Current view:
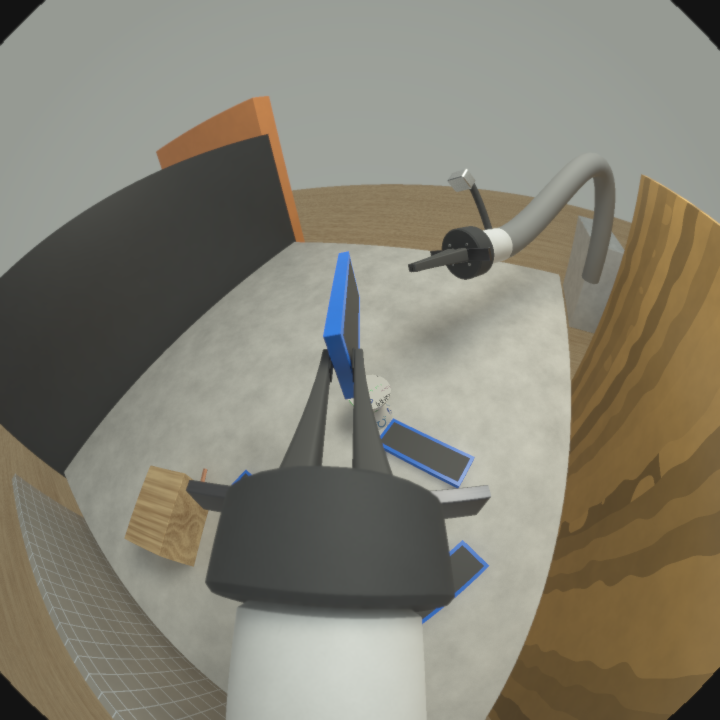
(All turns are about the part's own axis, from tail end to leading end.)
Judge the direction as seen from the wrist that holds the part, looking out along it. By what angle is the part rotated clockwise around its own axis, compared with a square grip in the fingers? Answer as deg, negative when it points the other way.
-11
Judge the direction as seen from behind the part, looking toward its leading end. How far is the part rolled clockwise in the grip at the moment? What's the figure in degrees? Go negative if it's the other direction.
-11
